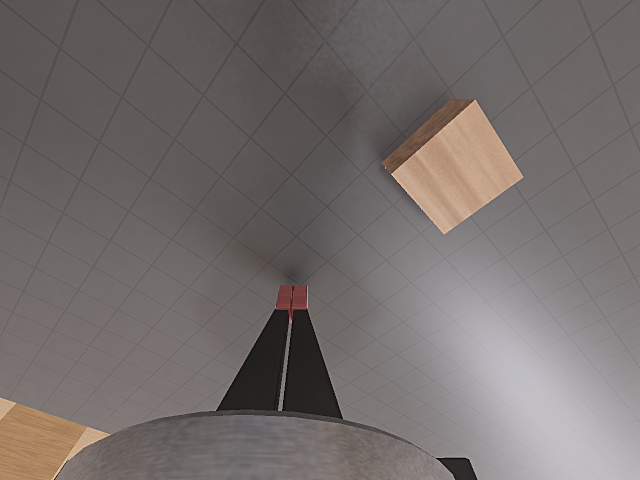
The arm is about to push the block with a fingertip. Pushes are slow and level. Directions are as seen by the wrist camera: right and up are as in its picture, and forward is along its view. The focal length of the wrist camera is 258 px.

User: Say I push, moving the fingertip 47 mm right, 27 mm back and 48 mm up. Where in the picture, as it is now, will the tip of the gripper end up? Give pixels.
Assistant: (418, 172)

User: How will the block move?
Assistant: It slides, and turns clockwise by about 15° (seen from above).
